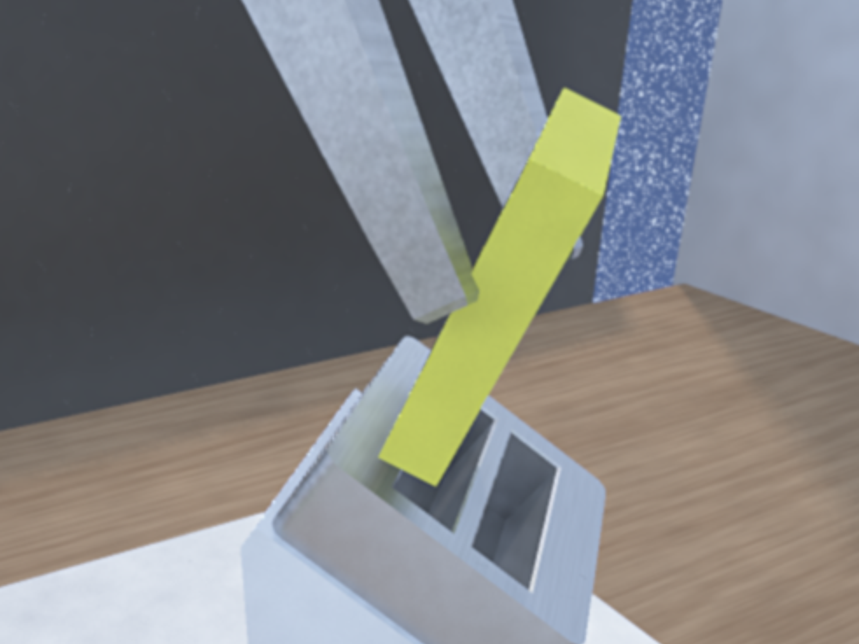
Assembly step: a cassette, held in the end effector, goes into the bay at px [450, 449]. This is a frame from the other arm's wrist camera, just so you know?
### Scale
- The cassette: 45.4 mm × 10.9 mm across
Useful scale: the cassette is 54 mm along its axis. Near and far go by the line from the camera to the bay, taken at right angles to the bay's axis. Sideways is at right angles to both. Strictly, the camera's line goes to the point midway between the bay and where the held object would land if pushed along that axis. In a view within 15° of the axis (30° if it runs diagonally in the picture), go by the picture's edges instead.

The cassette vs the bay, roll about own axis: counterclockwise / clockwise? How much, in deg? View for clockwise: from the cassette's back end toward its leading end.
2 degrees counterclockwise
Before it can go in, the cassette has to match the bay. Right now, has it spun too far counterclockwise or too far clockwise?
counterclockwise
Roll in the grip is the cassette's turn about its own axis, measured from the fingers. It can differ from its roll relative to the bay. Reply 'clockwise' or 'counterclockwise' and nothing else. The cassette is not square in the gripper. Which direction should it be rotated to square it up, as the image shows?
clockwise
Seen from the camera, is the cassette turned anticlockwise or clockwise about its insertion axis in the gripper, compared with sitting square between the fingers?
Anticlockwise
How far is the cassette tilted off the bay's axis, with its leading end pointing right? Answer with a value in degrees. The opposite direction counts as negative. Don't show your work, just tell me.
10
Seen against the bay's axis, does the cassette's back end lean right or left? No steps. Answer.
Left
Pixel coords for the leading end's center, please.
(434, 408)
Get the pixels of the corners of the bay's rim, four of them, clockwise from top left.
(449, 382), (496, 418), (452, 531), (394, 487)
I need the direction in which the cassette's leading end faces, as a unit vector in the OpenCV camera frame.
[-0.35, 0.70, 0.63]
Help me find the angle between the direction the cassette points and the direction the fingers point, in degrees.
54
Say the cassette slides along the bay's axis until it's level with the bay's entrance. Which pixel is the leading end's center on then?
(416, 429)
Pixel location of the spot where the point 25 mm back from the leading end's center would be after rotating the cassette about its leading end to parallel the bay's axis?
(519, 307)
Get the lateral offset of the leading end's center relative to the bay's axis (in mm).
8.0
